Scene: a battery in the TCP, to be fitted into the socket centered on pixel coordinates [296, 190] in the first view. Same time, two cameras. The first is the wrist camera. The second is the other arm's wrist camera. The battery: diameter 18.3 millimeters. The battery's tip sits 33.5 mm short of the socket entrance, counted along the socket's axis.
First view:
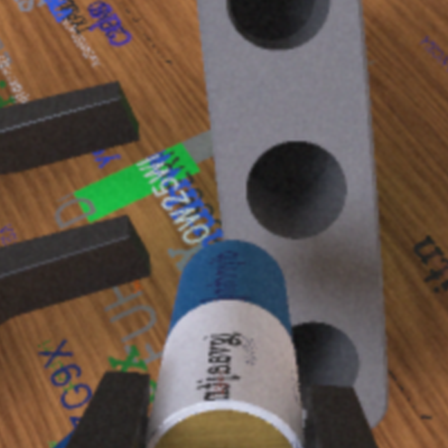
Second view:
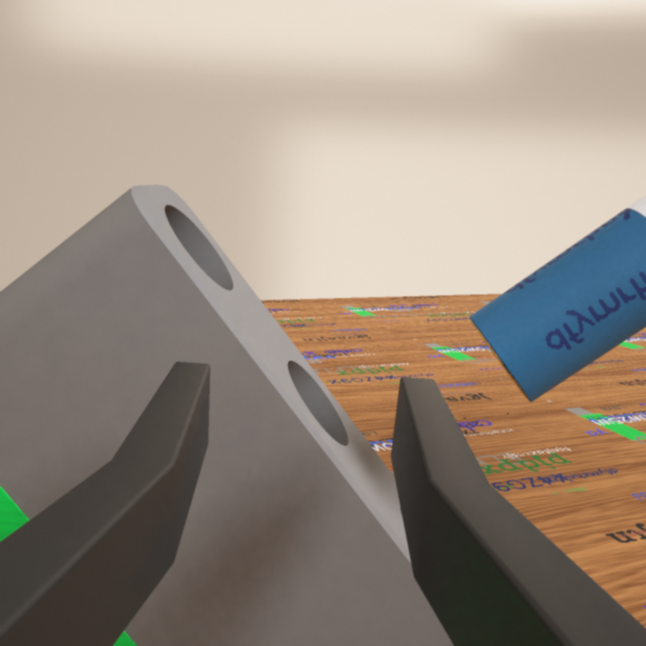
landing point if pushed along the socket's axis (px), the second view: (344,463)
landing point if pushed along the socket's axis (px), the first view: (234,240)
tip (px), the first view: (232,291)
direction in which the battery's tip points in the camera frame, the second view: [-0.80, 0.58, 0.16]
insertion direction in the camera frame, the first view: [0.00, -0.33, 0.94]
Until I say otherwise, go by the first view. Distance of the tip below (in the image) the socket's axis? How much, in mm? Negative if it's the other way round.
10.4
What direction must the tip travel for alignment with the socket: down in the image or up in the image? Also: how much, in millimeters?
up, 10.4 mm
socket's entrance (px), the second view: (318,402)
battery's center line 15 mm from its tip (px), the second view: (571,310)
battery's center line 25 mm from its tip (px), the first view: (230,344)
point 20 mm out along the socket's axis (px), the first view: (302,213)
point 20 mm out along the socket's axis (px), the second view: (400,345)
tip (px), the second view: (498,359)
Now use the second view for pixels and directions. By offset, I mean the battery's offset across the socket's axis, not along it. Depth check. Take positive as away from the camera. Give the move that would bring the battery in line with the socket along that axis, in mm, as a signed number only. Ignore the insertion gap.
+10.6
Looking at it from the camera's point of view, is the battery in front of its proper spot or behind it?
front
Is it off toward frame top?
No
